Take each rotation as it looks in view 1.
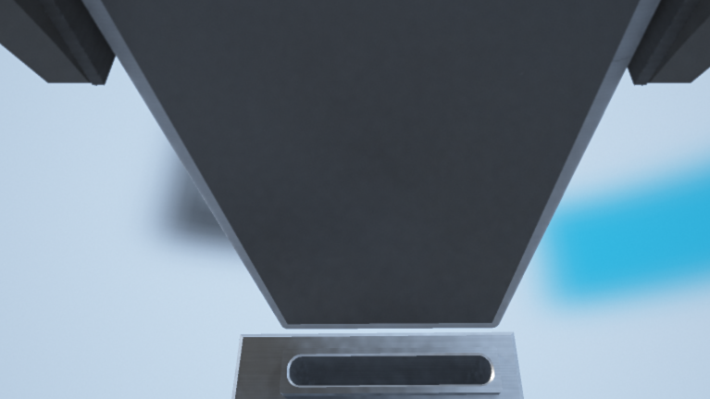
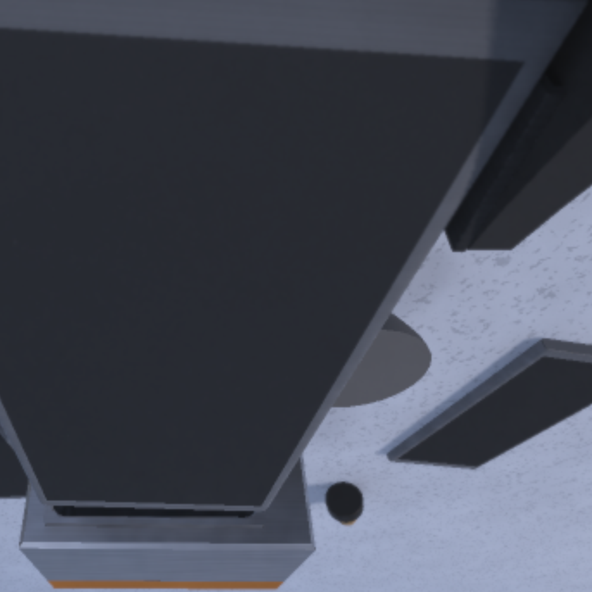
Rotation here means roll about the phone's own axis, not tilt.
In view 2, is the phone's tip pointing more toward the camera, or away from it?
away
